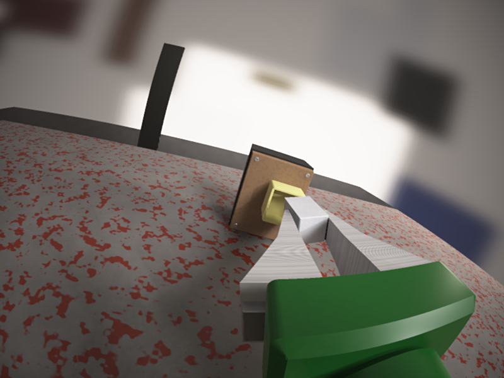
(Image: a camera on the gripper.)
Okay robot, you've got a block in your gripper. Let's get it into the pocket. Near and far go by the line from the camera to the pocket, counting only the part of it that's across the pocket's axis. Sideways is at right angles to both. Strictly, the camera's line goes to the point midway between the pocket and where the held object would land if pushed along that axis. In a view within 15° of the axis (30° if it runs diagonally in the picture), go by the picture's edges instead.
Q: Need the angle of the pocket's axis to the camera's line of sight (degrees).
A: 23
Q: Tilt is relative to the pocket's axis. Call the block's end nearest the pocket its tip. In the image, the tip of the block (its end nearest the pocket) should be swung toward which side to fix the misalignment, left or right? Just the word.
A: right
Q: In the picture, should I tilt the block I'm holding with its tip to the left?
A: No
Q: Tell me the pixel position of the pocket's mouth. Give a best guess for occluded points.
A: [284, 209]
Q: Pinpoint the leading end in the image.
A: [295, 208]
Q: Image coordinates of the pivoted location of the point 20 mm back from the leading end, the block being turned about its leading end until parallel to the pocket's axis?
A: [300, 218]
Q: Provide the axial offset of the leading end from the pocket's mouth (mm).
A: 9.4
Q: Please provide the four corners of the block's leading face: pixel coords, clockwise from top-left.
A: [285, 198], [308, 196], [306, 218], [283, 220]
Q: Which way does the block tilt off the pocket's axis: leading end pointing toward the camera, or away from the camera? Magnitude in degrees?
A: 6 deg toward
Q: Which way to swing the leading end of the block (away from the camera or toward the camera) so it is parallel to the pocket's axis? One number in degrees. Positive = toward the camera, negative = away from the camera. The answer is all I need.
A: -6
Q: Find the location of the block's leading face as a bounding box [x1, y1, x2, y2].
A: [283, 196, 308, 220]
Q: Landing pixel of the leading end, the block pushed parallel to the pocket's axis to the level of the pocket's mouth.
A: [294, 204]
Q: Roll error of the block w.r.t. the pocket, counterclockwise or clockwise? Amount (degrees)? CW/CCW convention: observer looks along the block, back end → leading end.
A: 17 deg counterclockwise
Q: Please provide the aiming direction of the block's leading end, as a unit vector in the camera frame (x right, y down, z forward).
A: [-0.15, -0.33, 0.93]
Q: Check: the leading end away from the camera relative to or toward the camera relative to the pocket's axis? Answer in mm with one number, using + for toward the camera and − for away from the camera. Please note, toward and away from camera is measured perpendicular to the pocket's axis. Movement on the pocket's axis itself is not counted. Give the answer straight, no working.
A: 0.9
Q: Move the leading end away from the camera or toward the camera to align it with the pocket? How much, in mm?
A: 0.9 mm away
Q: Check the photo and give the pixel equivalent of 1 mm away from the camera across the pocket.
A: 1.0
